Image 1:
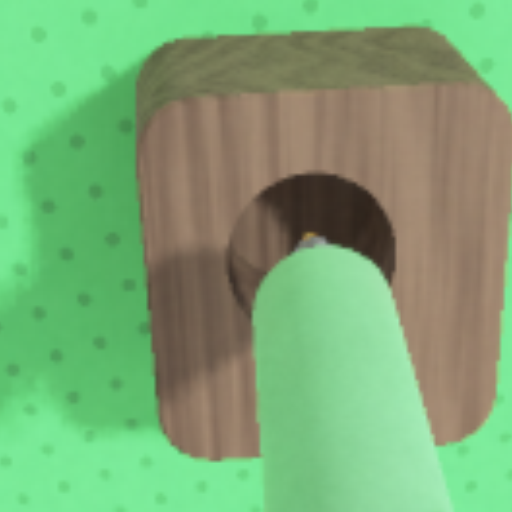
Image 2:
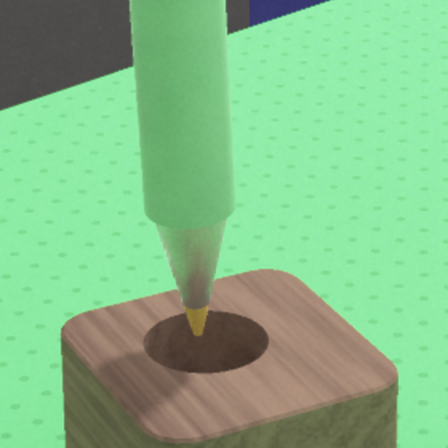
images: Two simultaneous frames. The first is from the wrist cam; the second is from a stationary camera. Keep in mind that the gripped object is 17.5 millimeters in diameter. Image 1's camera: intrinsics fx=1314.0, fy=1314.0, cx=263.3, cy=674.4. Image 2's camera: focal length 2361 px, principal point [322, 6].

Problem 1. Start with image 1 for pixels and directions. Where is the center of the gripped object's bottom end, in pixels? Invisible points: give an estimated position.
[310, 238]

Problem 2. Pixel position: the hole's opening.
[311, 260]

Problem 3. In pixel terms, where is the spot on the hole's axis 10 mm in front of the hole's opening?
[319, 286]

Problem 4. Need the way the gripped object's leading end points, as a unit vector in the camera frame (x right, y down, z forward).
[-0.03, -0.61, 0.79]

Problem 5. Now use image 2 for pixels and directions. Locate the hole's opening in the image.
[206, 341]

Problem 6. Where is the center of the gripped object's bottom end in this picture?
[198, 333]

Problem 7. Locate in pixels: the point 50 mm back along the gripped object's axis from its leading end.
[183, 100]

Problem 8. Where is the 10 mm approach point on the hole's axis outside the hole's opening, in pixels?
[205, 295]

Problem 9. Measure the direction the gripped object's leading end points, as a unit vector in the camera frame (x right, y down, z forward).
[0.03, 0.92, 0.40]

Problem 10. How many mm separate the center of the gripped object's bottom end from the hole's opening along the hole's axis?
0.2 mm

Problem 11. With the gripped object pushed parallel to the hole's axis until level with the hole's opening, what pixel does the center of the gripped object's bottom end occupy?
[198, 334]

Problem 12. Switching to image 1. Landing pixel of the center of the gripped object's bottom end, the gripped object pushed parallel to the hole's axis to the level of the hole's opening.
[309, 238]

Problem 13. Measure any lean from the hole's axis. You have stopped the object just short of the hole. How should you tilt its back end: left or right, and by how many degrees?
Right, 3°

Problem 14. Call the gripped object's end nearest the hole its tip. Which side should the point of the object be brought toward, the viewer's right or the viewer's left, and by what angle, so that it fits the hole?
The viewer's left, 3°

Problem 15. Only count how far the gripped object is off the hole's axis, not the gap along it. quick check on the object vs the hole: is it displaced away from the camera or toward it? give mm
toward the camera, 3.1 mm

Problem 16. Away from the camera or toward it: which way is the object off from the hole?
toward

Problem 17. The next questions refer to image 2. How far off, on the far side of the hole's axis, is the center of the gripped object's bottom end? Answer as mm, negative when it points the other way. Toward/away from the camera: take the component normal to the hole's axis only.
2.8

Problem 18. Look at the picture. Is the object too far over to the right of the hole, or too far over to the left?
left

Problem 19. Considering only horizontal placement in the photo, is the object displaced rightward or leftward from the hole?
It's displaced leftward.
